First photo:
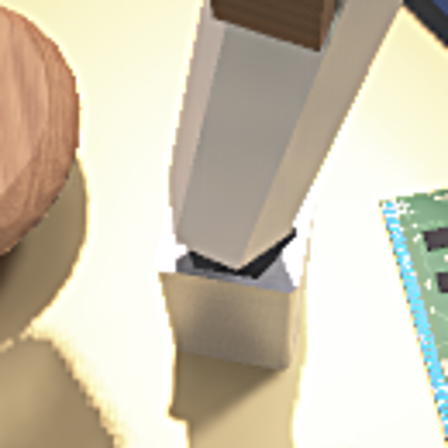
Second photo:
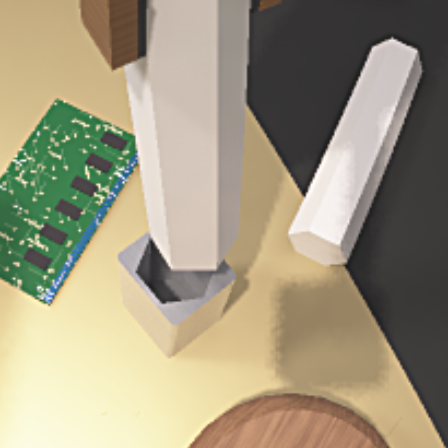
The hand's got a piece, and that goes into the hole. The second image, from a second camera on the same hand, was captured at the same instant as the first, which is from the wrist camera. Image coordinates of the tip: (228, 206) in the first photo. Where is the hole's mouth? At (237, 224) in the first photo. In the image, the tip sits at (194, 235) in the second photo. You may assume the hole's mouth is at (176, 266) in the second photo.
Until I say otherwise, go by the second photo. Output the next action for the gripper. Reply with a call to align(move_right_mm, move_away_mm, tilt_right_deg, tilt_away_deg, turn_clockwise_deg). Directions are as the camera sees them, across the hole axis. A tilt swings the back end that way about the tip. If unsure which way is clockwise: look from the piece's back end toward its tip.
align(-4.4, -4.4, 6, -7, -10)
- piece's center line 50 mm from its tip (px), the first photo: (264, 97)
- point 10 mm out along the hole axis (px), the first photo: (236, 205)
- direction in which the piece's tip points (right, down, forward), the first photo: [-0.17, 0.39, 0.90]
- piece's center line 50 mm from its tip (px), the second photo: (190, 146)
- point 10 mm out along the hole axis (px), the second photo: (177, 257)
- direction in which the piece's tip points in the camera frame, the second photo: [0.07, 0.55, 0.83]
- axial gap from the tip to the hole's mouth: 21 mm
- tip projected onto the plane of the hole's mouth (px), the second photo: (190, 257)
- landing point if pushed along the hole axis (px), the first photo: (230, 247)
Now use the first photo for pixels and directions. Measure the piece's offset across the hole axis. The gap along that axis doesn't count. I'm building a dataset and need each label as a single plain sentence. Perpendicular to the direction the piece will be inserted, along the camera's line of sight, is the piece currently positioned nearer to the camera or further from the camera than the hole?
It is positioned nearer to the camera.
